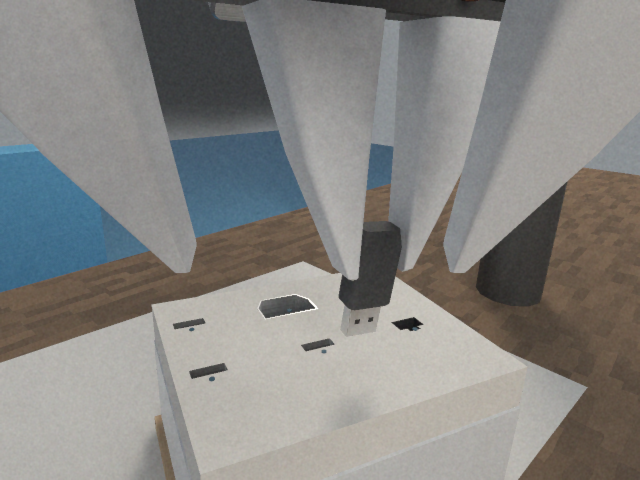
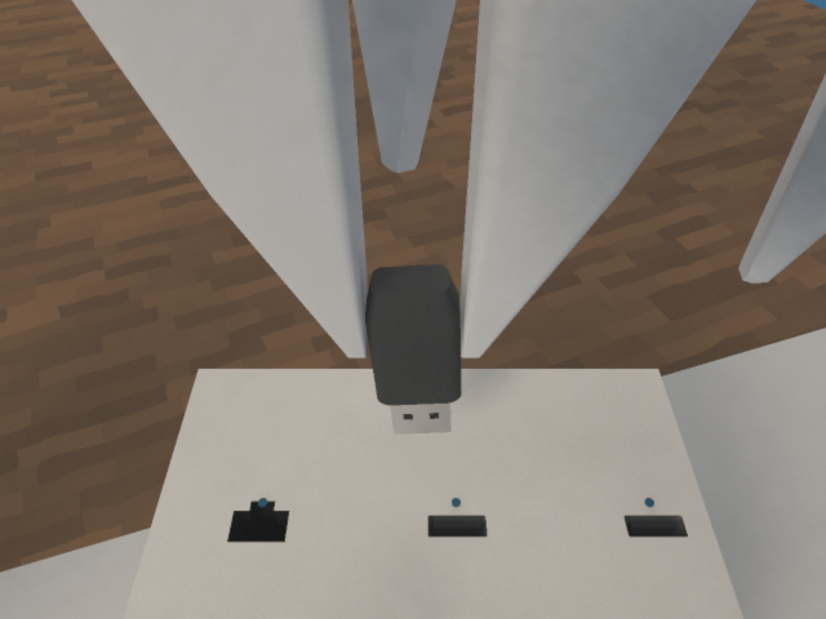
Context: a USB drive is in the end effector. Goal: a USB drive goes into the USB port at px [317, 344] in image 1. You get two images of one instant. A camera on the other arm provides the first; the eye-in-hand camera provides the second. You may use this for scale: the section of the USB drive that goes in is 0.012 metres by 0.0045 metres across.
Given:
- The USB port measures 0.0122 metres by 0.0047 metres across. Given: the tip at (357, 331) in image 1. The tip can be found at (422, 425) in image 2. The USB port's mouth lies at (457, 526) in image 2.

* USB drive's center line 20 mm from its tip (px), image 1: (367, 280)
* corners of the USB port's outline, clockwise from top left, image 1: (300, 344), (329, 338), (335, 344), (305, 351)
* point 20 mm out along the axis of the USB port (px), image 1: (319, 297)
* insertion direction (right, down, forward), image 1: [-0.04, 0.94, 0.34]
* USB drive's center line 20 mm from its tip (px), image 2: (416, 358)
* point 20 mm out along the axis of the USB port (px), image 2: (462, 477)
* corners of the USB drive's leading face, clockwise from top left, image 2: (394, 418), (450, 415), (451, 432), (393, 435)
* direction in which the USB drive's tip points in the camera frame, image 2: [0.06, 0.75, 0.66]
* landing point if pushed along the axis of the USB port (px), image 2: (422, 458)
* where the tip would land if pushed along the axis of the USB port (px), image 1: (355, 363)

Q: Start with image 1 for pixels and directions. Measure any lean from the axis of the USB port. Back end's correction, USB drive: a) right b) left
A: b

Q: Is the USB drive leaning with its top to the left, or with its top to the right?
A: Top to the right

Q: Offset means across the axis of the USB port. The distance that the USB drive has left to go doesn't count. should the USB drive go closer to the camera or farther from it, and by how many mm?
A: farther from the camera, 10.3 mm

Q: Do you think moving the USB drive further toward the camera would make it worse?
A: Yes

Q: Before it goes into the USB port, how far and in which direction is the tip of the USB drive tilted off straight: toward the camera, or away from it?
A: 2° away from the camera

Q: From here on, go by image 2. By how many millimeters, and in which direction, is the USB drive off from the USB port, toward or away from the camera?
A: 15.3 mm away from the camera

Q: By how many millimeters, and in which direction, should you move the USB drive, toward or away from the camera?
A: 15.3 mm toward the camera
